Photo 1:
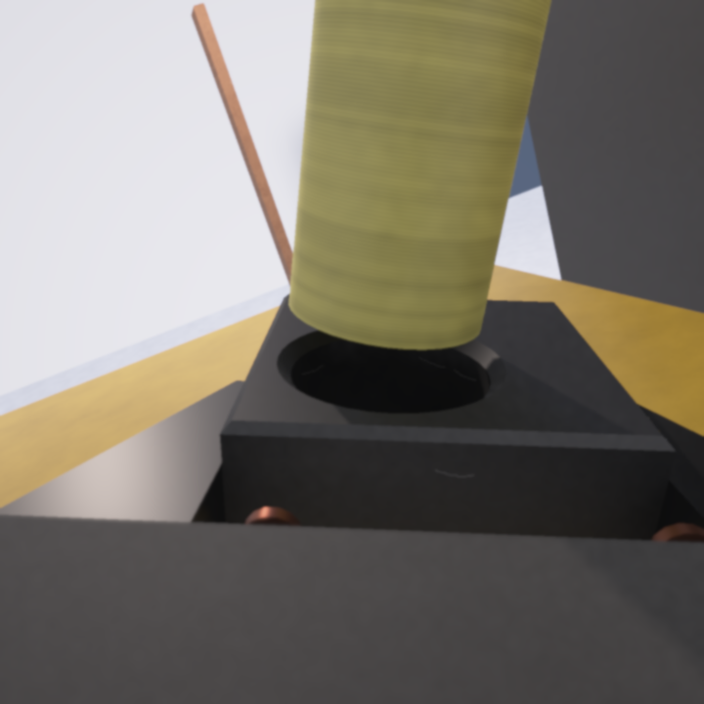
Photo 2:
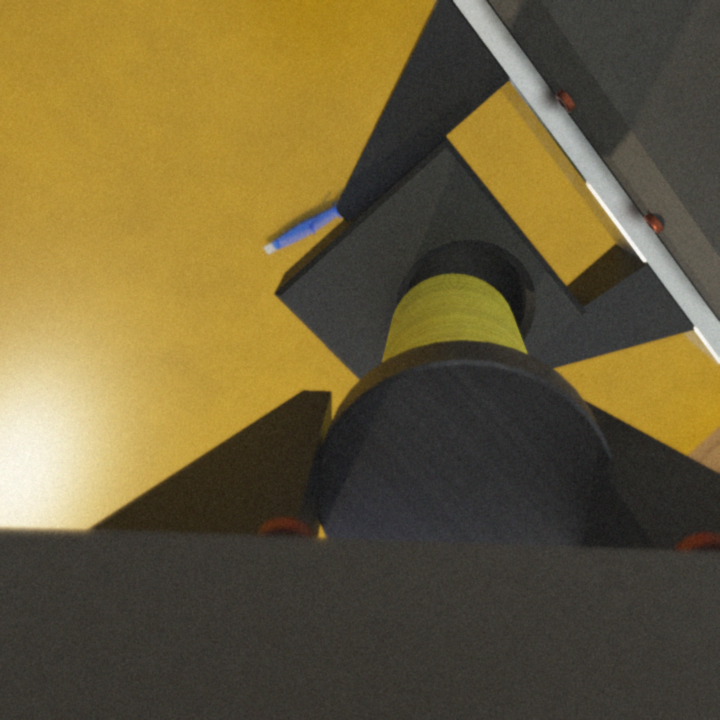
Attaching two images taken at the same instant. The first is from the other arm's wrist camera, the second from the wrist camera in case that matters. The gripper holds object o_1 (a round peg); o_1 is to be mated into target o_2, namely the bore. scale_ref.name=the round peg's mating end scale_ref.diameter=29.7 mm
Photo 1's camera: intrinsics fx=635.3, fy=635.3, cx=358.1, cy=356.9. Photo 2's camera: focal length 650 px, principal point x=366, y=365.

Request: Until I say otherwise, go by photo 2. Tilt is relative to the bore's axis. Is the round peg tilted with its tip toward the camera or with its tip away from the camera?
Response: It's tilted 5.3° with its tip away from the camera.
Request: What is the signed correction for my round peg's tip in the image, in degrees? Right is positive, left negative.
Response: -2.4°
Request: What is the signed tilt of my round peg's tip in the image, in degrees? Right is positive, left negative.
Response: 2.4°
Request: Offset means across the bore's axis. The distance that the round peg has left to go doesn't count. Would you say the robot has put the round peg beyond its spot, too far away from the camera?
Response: Yes
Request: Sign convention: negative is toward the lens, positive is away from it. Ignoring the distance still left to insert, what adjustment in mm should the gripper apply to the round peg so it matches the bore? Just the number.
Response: -3.4
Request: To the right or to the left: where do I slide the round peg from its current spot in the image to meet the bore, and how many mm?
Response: To the right, 4.6 mm
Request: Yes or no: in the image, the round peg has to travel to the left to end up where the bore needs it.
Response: No
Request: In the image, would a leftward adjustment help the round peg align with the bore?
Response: No
